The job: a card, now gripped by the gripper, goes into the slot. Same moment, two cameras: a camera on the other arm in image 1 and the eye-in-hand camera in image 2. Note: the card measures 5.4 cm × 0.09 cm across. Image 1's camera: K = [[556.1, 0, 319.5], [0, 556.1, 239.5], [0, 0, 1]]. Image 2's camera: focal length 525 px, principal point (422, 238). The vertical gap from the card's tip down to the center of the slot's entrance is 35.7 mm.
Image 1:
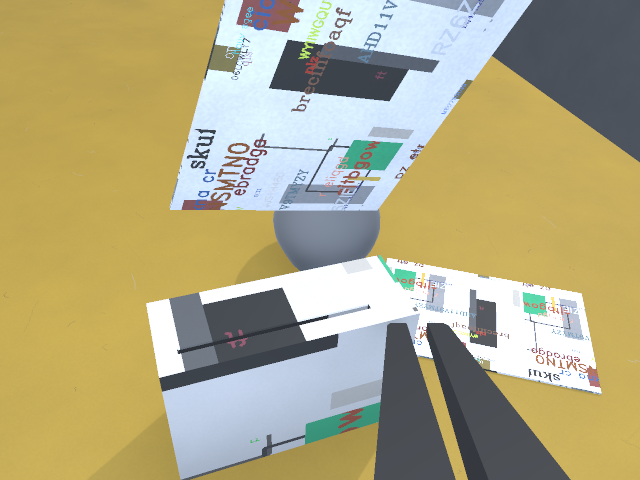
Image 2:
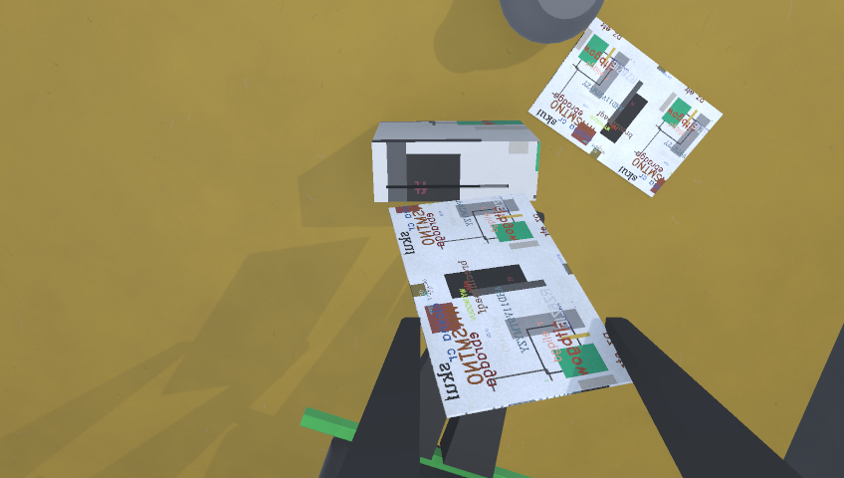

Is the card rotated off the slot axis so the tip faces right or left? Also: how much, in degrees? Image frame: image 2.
Left, 8.9°
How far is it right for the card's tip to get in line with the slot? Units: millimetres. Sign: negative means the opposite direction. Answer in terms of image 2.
-3.4
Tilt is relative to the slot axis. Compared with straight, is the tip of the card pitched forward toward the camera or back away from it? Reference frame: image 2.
The tip is pitched forward toward the camera.
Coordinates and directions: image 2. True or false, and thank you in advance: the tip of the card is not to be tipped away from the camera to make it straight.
False
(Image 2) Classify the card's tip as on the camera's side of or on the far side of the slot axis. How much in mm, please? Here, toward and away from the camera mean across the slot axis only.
Camera's side, 4.8 mm
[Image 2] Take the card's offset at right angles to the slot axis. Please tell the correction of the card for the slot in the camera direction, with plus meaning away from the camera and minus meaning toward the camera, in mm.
+4.8 mm
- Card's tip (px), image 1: (282, 209)
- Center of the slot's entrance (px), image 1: (278, 327)
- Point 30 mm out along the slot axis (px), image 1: (278, 242)
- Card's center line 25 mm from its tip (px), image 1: (319, 138)
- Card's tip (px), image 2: (458, 200)
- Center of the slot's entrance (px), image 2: (447, 186)
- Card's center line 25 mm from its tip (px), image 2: (477, 244)
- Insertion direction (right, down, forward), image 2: [0.00, -0.39, 0.92]
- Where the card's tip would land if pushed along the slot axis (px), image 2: (452, 175)
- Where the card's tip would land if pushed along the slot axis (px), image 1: (281, 312)
